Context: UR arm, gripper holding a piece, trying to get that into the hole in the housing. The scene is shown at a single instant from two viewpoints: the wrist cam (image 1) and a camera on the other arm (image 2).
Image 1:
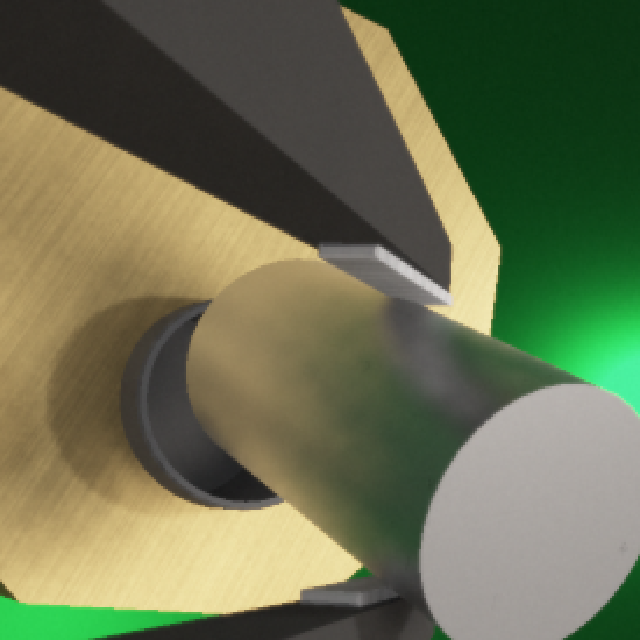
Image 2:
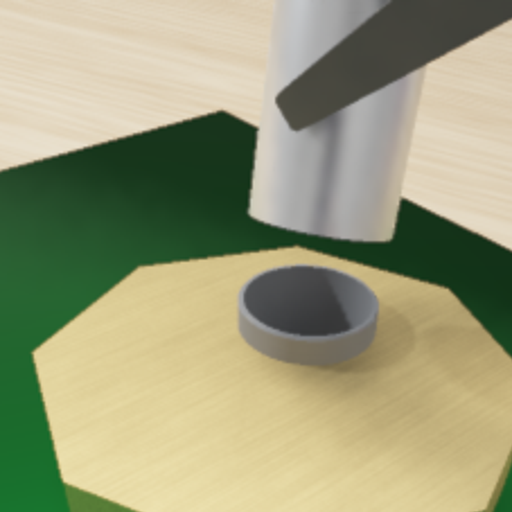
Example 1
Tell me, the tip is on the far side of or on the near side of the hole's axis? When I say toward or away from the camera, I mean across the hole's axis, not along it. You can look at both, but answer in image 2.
Near side
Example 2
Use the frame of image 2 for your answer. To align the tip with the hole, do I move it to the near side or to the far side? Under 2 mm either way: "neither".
Far side
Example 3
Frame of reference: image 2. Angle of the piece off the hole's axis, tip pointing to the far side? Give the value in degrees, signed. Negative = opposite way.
-18.4
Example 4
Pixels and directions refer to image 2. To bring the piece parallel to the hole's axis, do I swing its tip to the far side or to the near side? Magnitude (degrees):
18.4° to the far side
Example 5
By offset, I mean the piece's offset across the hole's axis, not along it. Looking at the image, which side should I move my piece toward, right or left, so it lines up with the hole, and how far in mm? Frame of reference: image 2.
Left, 1.4 mm
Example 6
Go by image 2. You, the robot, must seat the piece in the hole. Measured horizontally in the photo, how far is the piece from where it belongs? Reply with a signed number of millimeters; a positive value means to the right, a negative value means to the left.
+1.4 mm
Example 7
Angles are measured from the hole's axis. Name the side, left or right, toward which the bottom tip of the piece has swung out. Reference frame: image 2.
left
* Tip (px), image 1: (296, 366)
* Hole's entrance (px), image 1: (248, 404)
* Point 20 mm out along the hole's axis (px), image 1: (317, 399)
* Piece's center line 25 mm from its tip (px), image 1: (392, 427)
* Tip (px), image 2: (321, 224)
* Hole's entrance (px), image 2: (308, 299)
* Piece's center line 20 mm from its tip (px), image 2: (339, 109)
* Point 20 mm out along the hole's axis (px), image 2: (314, 208)
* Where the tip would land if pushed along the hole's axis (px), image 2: (314, 311)
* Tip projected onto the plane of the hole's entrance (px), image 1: (231, 373)
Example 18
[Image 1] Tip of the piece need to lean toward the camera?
Yes
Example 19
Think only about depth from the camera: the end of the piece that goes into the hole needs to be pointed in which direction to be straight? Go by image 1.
Toward the camera
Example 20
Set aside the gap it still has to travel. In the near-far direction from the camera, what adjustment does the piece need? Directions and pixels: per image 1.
Move it farther from the camera.
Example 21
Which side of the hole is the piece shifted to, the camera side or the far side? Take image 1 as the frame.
The camera side, 1.9 mm.
